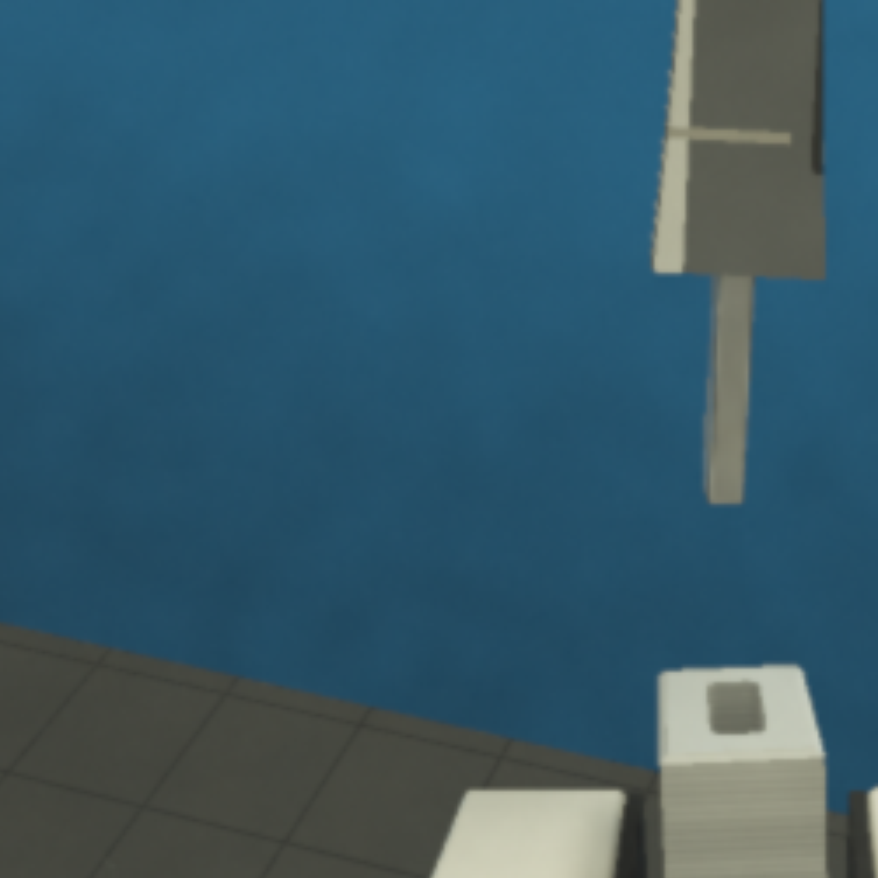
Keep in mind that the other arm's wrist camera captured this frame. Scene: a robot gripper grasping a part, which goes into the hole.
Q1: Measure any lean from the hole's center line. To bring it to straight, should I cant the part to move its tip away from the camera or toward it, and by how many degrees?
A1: Tip away from the camera, 3.5°
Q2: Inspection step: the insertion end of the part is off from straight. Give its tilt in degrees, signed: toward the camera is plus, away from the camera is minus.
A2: 3.5°
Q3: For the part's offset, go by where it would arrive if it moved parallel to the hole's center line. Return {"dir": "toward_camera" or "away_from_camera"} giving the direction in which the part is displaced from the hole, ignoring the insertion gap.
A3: {"dir": "away_from_camera"}
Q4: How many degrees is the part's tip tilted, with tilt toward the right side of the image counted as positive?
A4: -4.6°
